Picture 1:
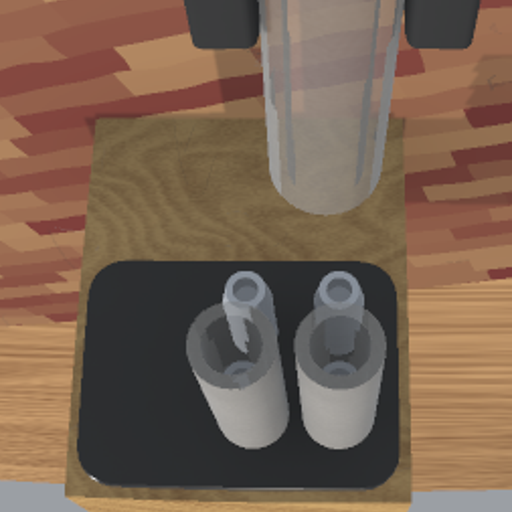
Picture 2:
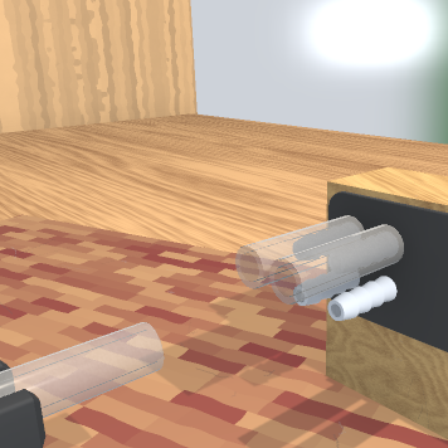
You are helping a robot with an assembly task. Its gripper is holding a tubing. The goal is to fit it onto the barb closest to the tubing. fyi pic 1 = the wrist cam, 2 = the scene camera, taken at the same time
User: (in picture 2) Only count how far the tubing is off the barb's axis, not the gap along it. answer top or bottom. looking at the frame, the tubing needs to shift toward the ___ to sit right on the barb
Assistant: bottom

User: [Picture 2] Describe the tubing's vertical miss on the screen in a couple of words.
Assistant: Too far up

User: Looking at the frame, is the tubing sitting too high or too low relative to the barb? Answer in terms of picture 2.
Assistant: Too high

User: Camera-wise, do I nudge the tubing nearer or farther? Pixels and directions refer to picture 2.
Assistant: farther
